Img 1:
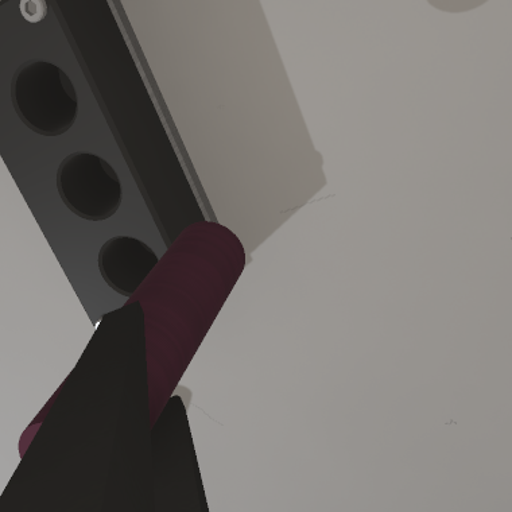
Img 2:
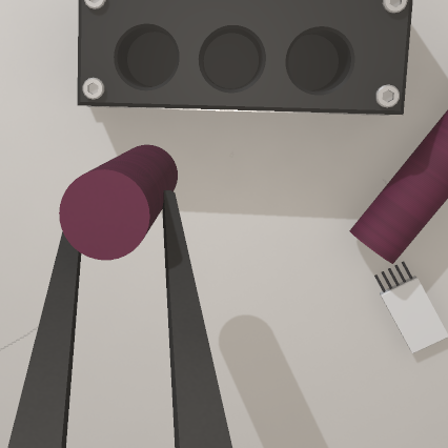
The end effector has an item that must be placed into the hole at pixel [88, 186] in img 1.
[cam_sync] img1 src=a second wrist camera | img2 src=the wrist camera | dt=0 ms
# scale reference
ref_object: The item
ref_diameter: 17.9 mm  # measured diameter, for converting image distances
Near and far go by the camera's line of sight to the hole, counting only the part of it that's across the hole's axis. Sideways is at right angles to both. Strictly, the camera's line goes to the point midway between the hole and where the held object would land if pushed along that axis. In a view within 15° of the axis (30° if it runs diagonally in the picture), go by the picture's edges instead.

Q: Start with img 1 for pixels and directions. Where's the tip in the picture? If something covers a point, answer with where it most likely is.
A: x=210, y=254

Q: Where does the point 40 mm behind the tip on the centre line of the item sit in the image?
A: x=148, y=344

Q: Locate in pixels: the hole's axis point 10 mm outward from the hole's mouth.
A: x=72, y=200

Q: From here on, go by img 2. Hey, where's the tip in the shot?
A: x=147, y=175

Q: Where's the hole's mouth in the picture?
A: x=232, y=59

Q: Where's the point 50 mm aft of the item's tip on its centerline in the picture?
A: x=122, y=197

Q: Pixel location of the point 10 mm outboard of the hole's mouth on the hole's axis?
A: x=232, y=58

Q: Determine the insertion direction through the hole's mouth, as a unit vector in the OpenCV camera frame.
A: [0.13, -0.16, 0.98]

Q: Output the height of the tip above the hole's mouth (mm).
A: 17.8 mm

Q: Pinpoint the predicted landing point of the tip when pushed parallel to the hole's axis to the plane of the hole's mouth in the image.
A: x=152, y=168

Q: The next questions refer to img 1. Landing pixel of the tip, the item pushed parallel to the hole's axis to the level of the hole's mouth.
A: x=229, y=225

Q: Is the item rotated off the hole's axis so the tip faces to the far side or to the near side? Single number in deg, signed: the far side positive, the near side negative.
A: -2

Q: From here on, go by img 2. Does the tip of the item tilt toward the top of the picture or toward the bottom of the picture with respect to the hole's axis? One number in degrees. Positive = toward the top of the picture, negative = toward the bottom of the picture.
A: -1
